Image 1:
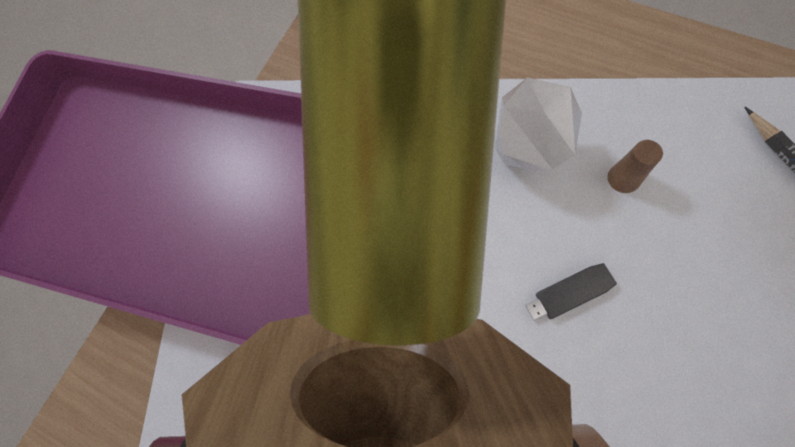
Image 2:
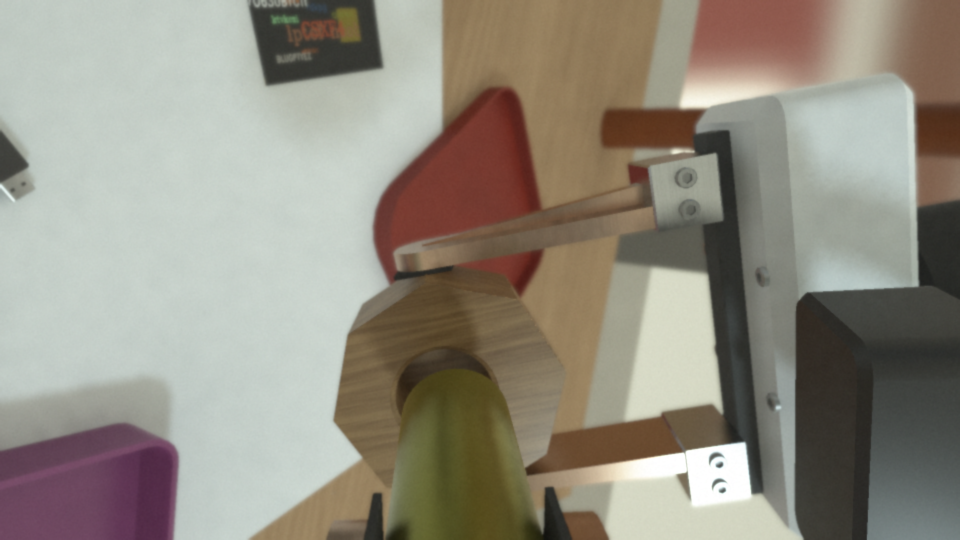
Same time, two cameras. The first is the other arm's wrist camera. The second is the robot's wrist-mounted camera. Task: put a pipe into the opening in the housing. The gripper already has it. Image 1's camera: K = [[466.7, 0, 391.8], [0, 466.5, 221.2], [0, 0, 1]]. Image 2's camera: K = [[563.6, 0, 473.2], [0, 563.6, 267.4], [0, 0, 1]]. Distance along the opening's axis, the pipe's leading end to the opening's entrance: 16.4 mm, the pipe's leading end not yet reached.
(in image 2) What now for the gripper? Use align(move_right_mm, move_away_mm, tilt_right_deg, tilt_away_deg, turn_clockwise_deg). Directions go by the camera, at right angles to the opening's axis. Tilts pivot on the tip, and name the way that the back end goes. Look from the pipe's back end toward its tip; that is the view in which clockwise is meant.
align(-2.3, 2.2, 0, 0, 0)
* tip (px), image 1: (394, 299)
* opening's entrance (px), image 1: (380, 383)
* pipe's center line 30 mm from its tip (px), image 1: (399, 87)
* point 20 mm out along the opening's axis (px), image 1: (381, 269)
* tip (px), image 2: (455, 419)
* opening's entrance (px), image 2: (445, 398)
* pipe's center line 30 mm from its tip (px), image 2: (460, 497)
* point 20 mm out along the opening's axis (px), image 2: (446, 436)
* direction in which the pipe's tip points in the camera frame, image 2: [-0.06, -0.20, 0.98]
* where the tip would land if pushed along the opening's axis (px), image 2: (453, 390)
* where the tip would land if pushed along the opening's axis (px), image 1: (392, 393)

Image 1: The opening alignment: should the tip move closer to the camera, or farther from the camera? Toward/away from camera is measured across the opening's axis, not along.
farther
